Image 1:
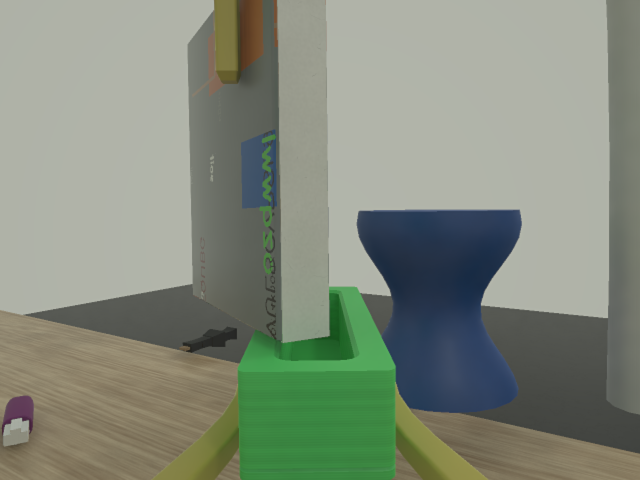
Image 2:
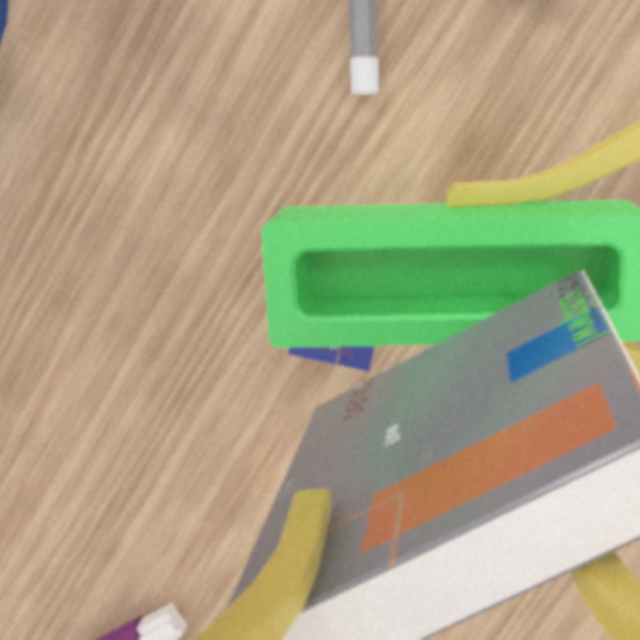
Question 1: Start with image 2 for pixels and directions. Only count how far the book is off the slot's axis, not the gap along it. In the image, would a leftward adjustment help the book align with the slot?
No
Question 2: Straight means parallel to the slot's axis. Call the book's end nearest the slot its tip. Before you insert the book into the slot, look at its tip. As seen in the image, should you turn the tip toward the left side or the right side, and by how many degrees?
The left side, 2 degrees
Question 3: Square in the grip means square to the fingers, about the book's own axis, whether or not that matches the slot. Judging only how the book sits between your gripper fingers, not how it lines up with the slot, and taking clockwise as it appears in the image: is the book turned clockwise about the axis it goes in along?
No
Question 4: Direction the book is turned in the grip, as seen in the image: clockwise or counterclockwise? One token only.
counterclockwise
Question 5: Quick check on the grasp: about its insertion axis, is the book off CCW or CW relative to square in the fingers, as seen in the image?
CCW
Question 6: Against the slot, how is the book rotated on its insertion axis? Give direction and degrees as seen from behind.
Anticlockwise 28°
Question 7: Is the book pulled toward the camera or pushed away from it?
pushed
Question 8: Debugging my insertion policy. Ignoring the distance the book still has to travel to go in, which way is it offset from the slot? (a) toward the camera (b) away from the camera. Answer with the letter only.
b
